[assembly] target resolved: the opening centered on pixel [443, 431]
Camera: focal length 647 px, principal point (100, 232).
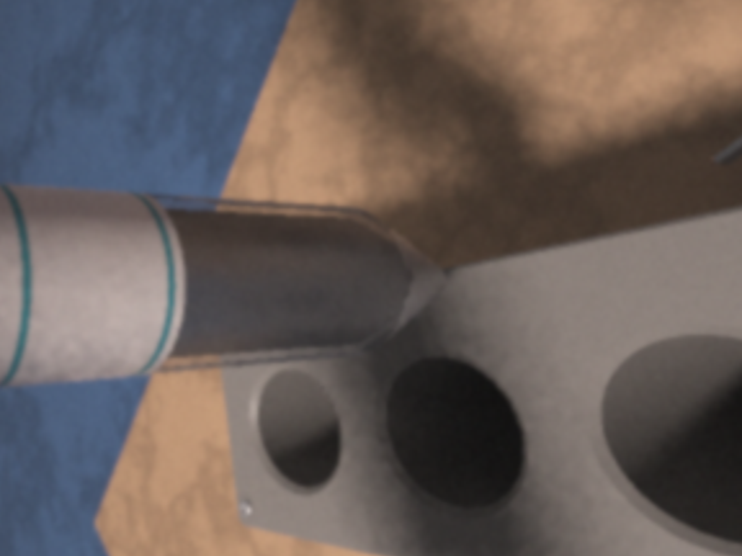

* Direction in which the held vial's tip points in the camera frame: [0.89, 0.03, 0.46]
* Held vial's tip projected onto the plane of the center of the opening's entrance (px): (456, 279)
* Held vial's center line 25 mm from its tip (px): (339, 280)
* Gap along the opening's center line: 8.6 mm
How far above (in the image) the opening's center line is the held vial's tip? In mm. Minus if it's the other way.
30.1
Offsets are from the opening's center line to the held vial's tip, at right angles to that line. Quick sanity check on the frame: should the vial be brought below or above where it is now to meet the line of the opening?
Below
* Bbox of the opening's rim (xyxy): [381, 356, 518, 509]
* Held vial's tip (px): (429, 279)
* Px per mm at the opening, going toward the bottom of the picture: 5.1
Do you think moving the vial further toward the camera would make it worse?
Yes
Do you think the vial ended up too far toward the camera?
Yes
